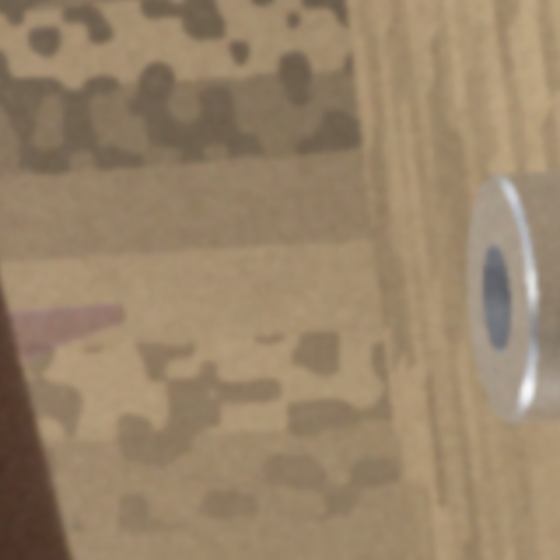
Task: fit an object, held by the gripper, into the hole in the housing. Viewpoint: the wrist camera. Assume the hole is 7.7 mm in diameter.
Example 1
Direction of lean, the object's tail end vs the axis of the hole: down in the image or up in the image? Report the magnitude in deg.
9.4° down

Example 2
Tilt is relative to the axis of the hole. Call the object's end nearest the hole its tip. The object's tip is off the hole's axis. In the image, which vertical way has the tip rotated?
Up
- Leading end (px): (122, 312)
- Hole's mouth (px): (496, 298)
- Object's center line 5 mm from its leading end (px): (53, 327)
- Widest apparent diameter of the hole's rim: 110 px
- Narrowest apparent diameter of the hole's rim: 28 px
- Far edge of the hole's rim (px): (482, 299)
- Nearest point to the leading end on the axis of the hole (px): (122, 320)
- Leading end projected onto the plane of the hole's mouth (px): (497, 290)
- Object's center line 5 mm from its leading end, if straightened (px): (52, 316)
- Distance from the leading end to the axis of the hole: 0.7 mm
